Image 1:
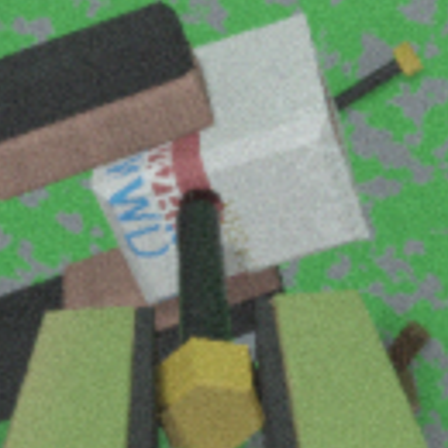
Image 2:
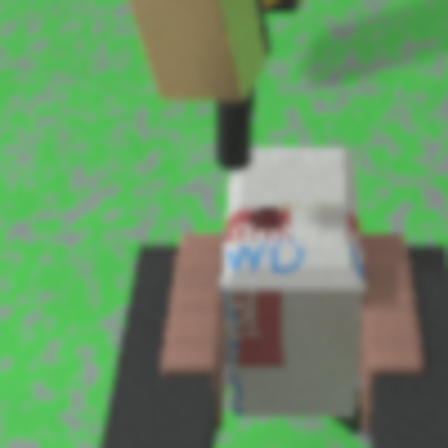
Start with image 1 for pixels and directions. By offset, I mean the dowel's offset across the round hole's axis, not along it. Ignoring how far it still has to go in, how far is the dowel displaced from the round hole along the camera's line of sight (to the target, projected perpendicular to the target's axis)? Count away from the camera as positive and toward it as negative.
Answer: -5.0 mm
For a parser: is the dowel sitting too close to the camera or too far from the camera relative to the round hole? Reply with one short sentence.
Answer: It is too close to the camera.
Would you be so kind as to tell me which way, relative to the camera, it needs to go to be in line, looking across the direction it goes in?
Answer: Away from the camera
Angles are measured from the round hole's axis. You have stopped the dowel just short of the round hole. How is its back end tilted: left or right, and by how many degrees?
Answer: Right, 2°
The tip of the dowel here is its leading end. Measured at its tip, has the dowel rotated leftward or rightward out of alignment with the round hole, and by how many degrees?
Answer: Leftward, 2°
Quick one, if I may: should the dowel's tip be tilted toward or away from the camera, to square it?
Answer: Away
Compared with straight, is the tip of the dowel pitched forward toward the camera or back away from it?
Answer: The tip is pitched forward toward the camera.
